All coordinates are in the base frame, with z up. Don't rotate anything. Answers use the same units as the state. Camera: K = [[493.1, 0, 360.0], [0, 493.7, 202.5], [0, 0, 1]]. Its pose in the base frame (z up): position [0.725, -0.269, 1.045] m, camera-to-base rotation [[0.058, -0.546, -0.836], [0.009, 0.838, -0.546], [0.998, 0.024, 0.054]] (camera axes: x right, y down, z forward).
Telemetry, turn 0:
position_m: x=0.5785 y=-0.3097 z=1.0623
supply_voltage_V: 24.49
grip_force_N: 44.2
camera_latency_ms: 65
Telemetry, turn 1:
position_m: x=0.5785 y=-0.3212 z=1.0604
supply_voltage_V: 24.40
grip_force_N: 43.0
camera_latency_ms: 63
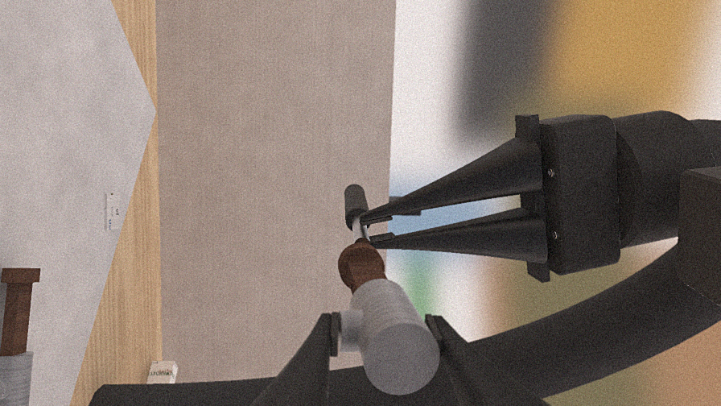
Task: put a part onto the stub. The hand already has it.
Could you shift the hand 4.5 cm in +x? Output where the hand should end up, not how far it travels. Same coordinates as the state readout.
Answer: x=0.6235 y=-0.3212 z=1.0604
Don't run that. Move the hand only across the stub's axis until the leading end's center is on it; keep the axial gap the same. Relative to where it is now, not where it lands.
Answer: x=0.0008 y=-0.0008 z=0.0023
